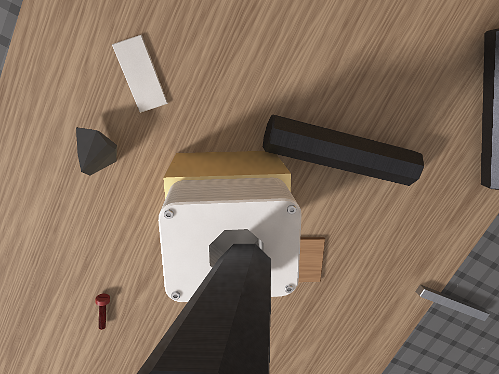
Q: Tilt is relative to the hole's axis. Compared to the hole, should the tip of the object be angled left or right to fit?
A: Left.

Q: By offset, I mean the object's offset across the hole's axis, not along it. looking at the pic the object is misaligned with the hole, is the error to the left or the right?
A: to the right

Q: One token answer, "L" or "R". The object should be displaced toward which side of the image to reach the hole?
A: L

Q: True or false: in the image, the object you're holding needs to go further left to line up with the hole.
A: True

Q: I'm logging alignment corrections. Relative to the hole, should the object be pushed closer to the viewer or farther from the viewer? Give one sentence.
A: It should be pushed closer to the viewer.

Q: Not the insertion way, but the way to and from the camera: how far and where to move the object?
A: 6 mm closer to the camera

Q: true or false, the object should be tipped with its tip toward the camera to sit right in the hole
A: true

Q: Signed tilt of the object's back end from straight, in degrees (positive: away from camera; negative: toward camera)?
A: -18°
